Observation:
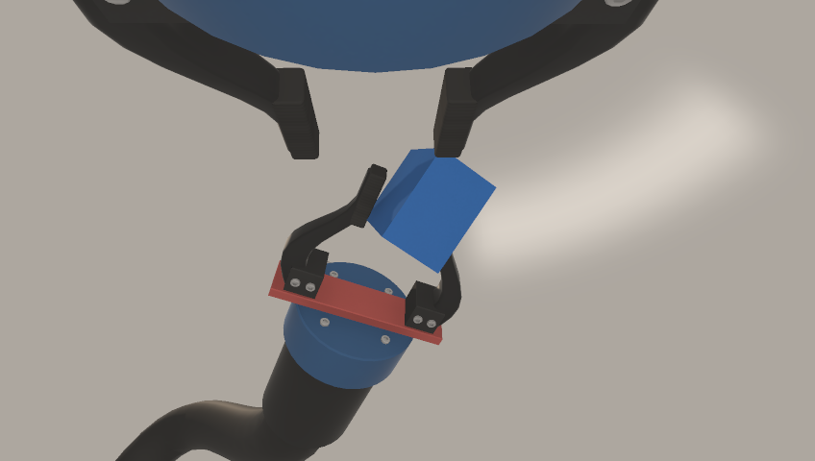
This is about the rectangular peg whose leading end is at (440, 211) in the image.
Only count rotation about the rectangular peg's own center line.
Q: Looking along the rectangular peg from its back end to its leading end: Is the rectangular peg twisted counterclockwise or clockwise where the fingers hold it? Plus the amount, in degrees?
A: 15° counterclockwise

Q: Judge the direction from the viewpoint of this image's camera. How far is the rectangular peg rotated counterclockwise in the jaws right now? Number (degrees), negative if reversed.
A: -15

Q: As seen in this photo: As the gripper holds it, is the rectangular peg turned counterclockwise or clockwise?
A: Clockwise

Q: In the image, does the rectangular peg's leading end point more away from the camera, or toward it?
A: Toward
